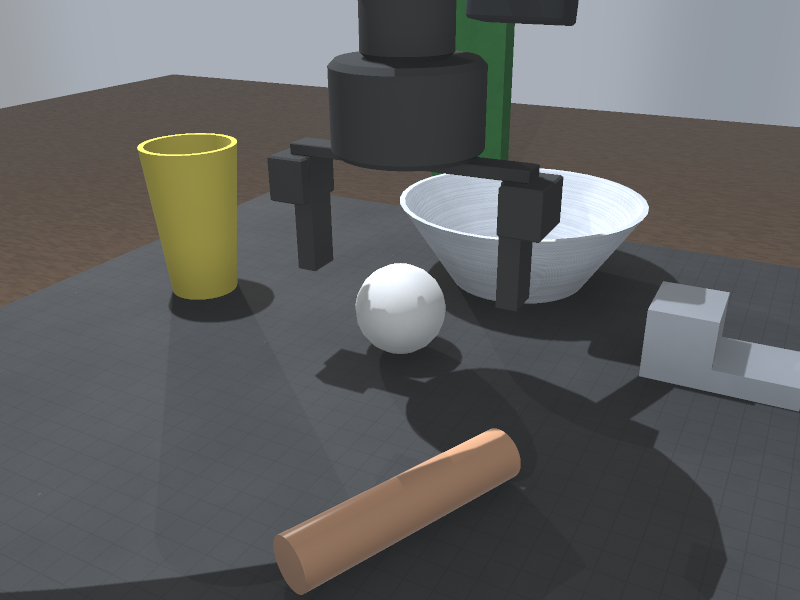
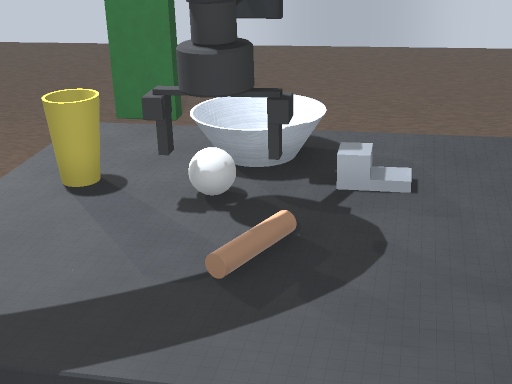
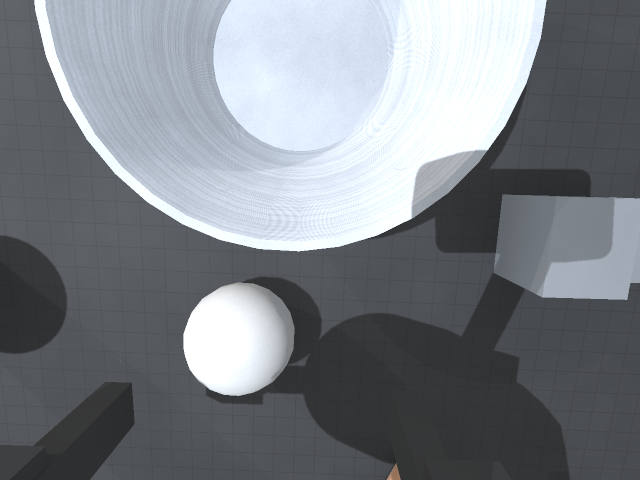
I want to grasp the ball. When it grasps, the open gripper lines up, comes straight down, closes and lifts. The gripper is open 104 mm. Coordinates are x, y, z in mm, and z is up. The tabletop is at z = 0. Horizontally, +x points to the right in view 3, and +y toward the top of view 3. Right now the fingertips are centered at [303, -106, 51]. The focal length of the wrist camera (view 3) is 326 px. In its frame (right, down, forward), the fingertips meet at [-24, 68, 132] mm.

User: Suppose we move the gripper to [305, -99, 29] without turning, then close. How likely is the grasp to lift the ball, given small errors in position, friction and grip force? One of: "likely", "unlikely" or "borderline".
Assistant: likely

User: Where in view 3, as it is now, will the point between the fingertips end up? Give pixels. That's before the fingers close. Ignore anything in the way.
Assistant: [273, 361]

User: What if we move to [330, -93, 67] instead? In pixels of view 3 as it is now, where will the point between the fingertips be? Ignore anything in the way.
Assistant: [326, 403]

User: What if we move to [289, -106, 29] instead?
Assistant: [240, 376]

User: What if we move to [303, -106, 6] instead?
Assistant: [276, 352]

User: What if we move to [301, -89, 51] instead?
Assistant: [253, 369]
